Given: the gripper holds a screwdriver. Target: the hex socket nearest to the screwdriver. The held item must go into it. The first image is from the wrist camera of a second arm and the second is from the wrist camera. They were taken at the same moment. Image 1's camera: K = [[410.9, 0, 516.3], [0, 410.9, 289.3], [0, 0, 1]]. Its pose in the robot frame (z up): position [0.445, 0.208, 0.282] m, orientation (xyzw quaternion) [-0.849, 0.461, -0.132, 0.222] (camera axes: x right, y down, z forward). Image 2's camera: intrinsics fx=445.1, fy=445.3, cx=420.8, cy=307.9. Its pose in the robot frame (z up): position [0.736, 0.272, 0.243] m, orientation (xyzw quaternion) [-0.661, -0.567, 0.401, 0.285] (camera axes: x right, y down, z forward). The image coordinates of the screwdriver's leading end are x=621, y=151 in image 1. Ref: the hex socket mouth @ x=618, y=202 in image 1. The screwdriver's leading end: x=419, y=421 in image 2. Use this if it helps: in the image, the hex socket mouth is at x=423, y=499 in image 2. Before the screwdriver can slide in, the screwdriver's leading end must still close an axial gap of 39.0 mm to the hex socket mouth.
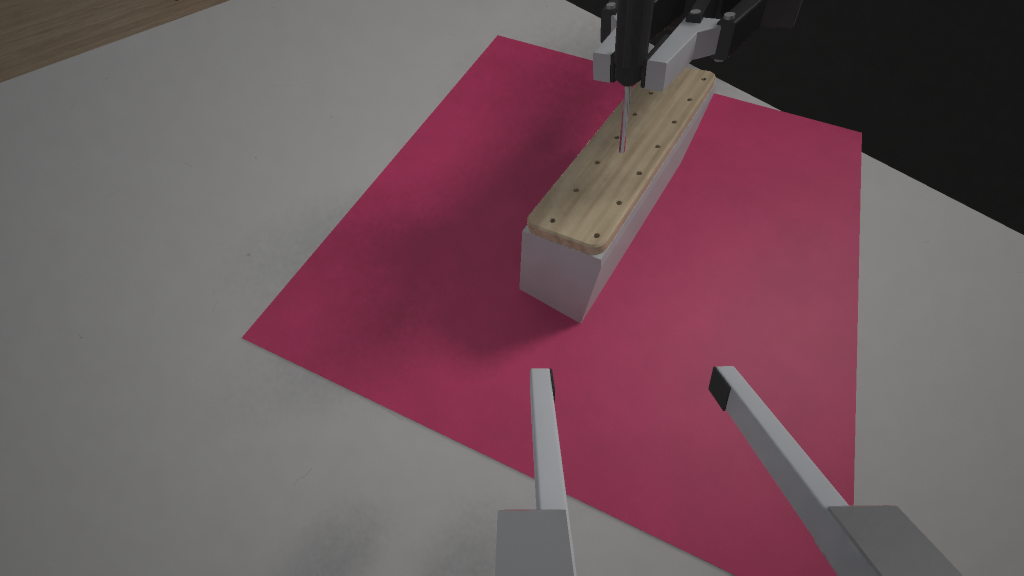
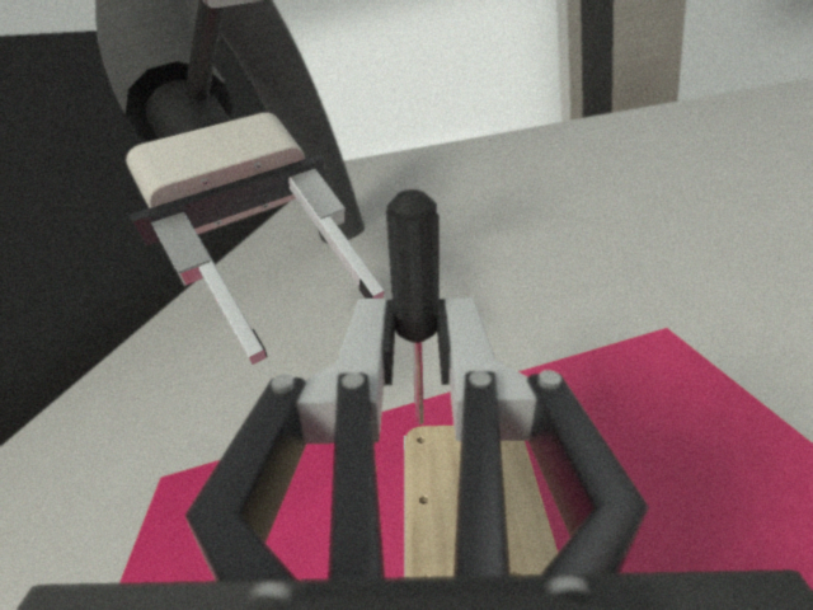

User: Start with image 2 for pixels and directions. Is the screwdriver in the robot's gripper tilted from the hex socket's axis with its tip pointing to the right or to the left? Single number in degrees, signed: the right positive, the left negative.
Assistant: +1
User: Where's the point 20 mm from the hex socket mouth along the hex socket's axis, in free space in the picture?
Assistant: x=423, y=465
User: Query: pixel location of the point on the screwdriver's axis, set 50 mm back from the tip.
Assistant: x=415, y=300
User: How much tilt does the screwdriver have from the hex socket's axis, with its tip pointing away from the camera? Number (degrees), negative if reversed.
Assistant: +1
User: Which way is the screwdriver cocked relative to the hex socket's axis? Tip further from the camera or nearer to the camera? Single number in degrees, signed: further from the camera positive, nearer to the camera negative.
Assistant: +1
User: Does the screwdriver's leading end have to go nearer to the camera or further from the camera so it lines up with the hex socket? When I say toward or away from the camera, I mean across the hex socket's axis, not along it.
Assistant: Nearer
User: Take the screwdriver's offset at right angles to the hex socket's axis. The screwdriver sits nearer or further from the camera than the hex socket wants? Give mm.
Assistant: Further, 3 mm.
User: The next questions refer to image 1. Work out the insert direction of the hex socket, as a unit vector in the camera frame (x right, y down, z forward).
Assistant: [0.15, 0.59, 0.80]
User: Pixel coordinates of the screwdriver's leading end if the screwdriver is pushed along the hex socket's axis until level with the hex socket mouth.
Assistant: x=618, y=206
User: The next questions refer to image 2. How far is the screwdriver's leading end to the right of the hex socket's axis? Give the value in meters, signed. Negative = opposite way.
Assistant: -0.001
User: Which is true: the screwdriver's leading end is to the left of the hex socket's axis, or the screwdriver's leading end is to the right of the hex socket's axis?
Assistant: Left
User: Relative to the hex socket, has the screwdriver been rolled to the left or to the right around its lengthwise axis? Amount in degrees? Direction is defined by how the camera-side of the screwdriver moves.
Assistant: Unclear from this view: somewhere between 18° left and 23° right. A closer look or another angle would help.
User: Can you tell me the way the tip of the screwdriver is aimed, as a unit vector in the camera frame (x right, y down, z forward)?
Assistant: [0.02, 0.84, 0.54]
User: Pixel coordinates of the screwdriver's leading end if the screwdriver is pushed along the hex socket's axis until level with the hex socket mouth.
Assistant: x=420, y=492
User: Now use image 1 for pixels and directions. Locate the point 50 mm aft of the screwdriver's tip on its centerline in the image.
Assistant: x=631, y=53
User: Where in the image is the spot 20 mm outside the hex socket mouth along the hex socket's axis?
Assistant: x=620, y=176
